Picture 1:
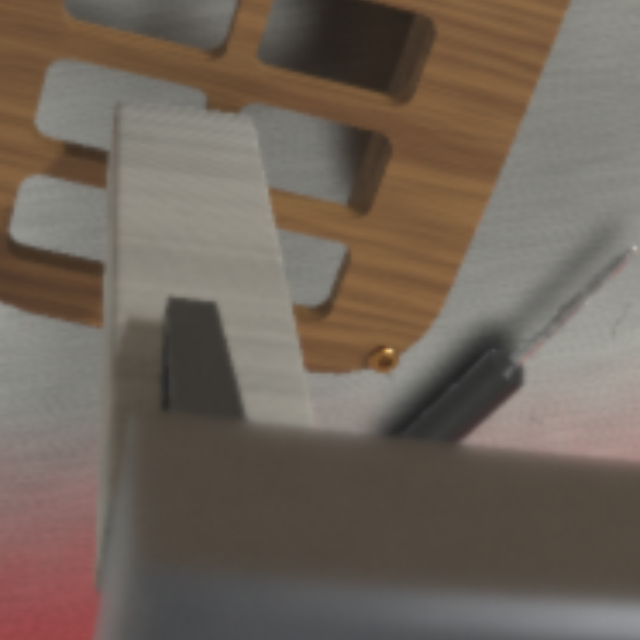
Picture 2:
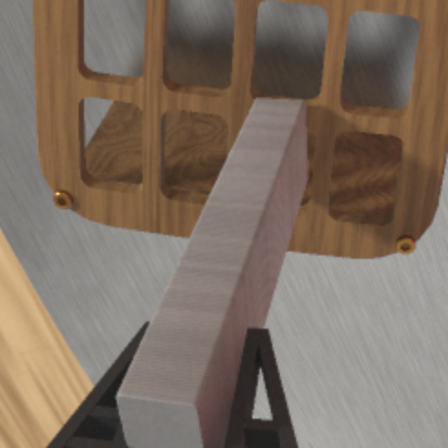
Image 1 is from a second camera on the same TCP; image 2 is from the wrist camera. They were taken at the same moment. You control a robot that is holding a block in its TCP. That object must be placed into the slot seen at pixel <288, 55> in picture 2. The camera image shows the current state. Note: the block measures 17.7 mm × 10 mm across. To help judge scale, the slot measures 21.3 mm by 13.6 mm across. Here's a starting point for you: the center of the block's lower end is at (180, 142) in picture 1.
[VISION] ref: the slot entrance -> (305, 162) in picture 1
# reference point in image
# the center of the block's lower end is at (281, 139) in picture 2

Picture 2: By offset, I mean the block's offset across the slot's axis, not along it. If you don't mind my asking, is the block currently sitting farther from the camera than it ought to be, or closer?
farther
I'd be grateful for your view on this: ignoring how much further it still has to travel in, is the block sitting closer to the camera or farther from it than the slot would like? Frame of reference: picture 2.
farther
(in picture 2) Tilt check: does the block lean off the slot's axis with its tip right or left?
Right
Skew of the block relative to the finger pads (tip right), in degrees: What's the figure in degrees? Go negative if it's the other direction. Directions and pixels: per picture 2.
4
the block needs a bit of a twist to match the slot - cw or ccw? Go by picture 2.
cw
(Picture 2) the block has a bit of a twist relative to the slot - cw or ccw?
ccw
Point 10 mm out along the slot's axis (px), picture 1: (312, 200)
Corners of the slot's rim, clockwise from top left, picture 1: (242, 99), (398, 137), (365, 223), (213, 188)
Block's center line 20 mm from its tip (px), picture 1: (185, 210)
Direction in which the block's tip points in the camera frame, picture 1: [-0.02, -0.47, 0.88]
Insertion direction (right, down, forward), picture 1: [0.01, -0.54, 0.84]
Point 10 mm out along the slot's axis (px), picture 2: (282, 77)
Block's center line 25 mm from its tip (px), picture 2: (256, 207)
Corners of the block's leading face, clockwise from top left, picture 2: (254, 97), (306, 99), (308, 180), (258, 177)
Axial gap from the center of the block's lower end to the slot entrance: 2.0 mm
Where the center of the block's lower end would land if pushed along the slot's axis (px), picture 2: (282, 134)
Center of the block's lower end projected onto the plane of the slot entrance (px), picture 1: (180, 135)
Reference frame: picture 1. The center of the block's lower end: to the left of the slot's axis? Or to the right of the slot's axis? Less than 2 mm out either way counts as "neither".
Left
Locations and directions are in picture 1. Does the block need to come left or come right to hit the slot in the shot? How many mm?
Right, 15.9 mm
